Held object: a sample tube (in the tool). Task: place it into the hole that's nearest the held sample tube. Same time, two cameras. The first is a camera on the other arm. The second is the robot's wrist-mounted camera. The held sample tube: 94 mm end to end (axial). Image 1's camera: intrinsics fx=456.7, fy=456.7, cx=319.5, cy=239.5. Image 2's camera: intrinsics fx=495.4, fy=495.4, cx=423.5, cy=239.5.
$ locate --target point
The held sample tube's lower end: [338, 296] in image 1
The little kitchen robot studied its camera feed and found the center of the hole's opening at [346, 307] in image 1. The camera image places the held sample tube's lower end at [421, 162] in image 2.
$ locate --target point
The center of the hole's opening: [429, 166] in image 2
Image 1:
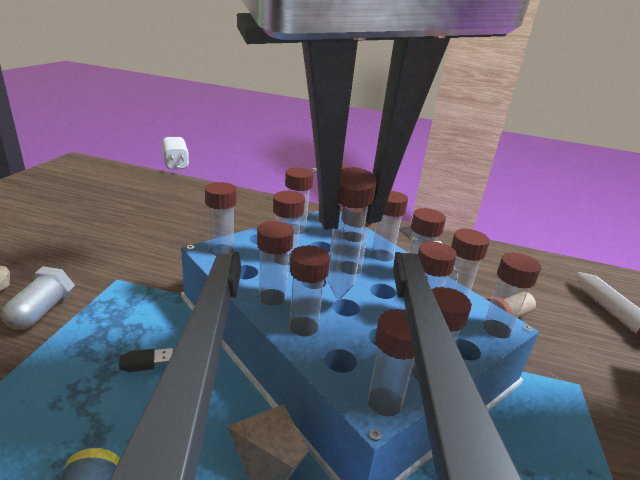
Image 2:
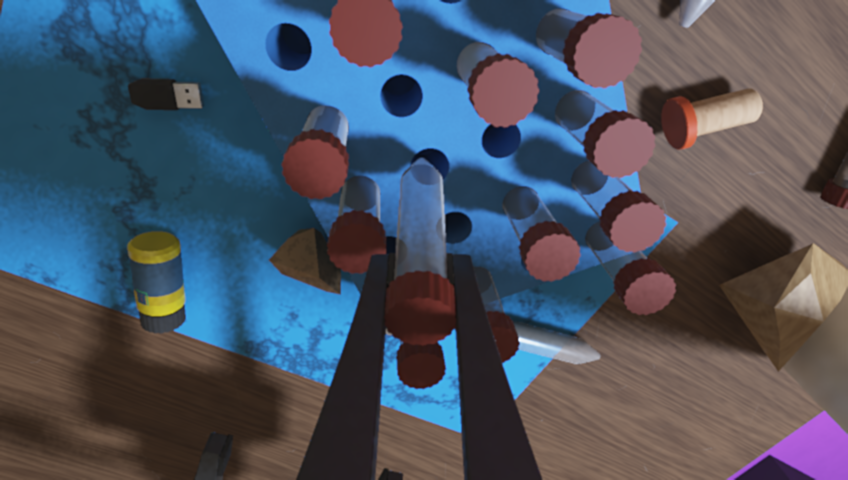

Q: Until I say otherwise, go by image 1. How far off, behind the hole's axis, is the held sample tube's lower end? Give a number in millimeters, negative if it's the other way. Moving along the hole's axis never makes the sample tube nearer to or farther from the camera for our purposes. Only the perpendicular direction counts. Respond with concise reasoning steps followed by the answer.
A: Image 1: tip at [338, 296], hole at [346, 307]
Image 2: tip at [421, 162], hole at [429, 166]
Let g be the gap along the axis, d the offset away from image 1's camera, and s the offset to the right in image 1
s ≈ -5.9 mm
In image 1 it looks 6.2 mm out along the axis: 0.8 g + 0.6 d + 0.01 s = 6.2
In image 2 it looks -2.9 mm out along the axis: 0.37 g - 0.72 d + 0.58 s = -2.9
Solving: g = 6.0 mm, d = 2.4 mm
Answer: +2.4

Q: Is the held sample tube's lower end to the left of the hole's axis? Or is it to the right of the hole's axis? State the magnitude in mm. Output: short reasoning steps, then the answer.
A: Tip at [338, 296], hole at [346, 307]
Gap along the axis ≈ 6.1 mm
Pushed straight in, it lands at [337, 304]
Its miss has a component of 8.9 px to the left
Scale that way ≈ 1.49 px/mm
Offset = 8.9 / 1.49 = 6.0 mm
Answer: left, 6.0 mm

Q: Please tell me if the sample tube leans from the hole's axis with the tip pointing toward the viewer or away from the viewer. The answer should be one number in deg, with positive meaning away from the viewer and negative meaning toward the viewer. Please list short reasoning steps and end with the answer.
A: If it were straight, the sample tube would be seen about 54° from end-on
It's seen about 42° from end-on
Its back end leans 54 - 42 = 12° toward the viewer, so its tip points away from the viewer
Answer: +12
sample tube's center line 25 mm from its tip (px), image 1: [342, 270]
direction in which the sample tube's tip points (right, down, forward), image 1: [-0.07, 0.75, 0.65]
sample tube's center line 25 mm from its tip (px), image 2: [421, 194]
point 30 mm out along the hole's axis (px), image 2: [436, 193]
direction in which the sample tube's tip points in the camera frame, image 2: [0.00, -0.65, 0.76]
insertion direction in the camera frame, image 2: [-0.08, -0.49, 0.87]
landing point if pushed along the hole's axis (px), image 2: [420, 157]
